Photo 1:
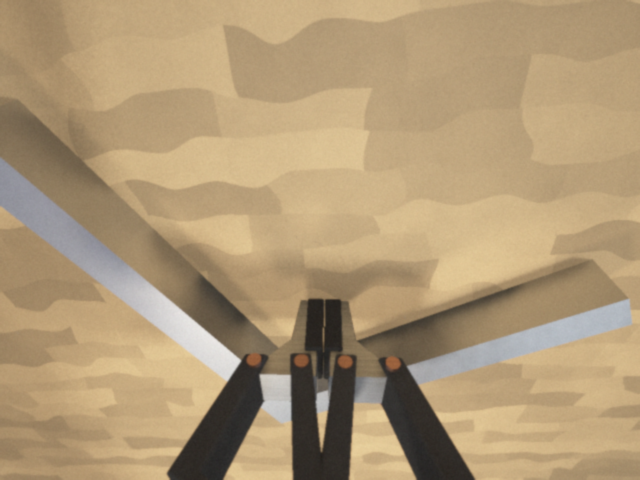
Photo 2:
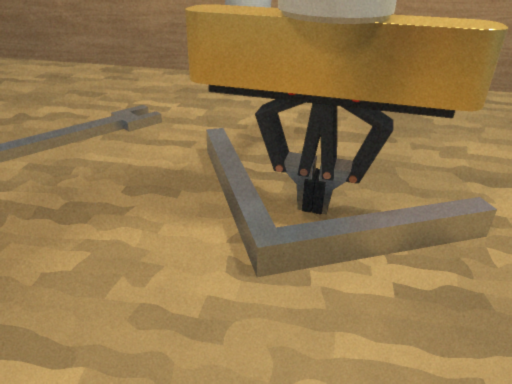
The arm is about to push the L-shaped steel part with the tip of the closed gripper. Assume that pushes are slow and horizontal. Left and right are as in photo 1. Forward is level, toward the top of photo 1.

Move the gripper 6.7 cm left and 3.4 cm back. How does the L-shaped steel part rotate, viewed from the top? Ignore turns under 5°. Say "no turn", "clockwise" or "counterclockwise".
no turn
